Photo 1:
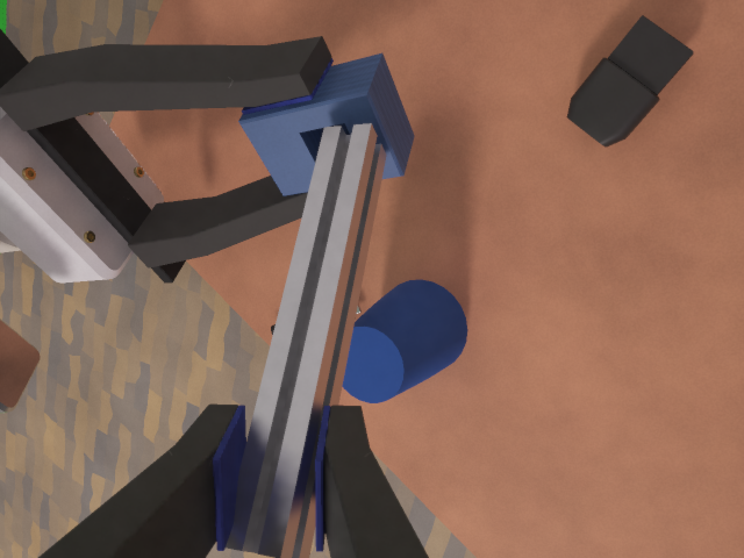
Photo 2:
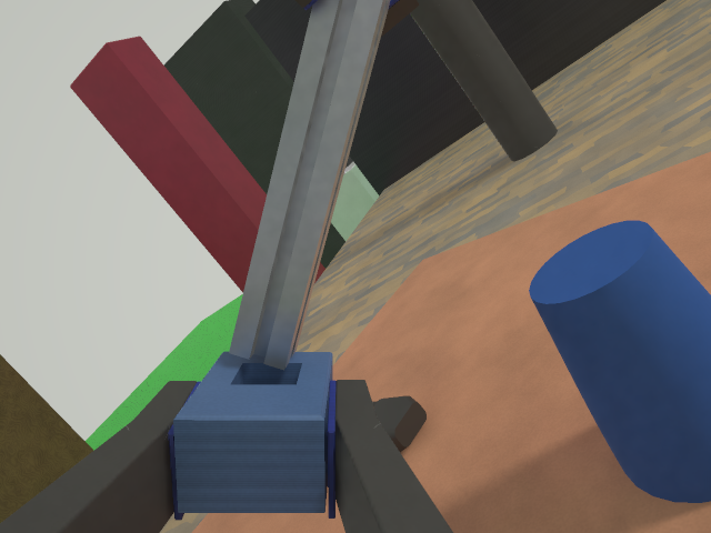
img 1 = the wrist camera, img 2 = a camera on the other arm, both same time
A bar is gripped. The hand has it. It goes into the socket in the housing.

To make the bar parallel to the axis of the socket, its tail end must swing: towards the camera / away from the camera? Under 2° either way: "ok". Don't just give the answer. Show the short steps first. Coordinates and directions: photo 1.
If it were straight, the bar would be seen about 39° from end-on
It's seen about 54° from end-on
Its tail end leans 54 - 39 = 15° away from the camera, so its tip points towards the camera
Final answer: Towards
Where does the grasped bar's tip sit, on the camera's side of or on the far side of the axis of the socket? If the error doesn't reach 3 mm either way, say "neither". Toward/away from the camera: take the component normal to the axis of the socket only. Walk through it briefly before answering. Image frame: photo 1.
Photo 1: tip at x=356, y=141, socket at x=331, y=148
Photo 2: tip at x=264, y=351, socket at x=268, y=373
Let g be the gap along the axis, d the offset away from photo 1's camera, and s the offset to the right in photo 1
s ≈ 6.1 mm
In photo 1 it looks -4.9 mm out along the axis: 0.65 g + 0.76 d - 0.02 s = -4.9
In photo 2 it looks 5.8 mm out along the axis: 0.94 g - 0.25 d + 0.22 s = 5.8
Solving: g = 2.5 mm, d = -8.4 mm
Final answer: Camera's side
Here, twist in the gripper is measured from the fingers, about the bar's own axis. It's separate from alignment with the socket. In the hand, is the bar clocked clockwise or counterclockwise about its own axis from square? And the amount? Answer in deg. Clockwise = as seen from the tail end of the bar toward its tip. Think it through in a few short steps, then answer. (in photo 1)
Across its tip, its midline runs from x=333, y=142 to x=379, y=139
Square in the fingers, that would run from x=331, y=137 to x=380, y=144
So it's rolled about 19° counterclockwise
Final answer: Counterclockwise, 19°
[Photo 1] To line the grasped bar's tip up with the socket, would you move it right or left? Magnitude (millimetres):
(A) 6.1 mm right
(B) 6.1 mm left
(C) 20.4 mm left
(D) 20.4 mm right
B
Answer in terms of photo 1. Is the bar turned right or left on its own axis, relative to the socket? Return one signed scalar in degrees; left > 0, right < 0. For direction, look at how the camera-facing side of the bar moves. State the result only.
-6
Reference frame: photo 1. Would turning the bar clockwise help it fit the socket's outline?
No.
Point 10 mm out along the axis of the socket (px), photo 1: x=323, y=168
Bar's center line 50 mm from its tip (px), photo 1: x=323, y=291
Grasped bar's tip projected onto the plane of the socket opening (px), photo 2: x=264, y=360
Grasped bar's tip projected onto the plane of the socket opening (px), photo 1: x=357, y=136
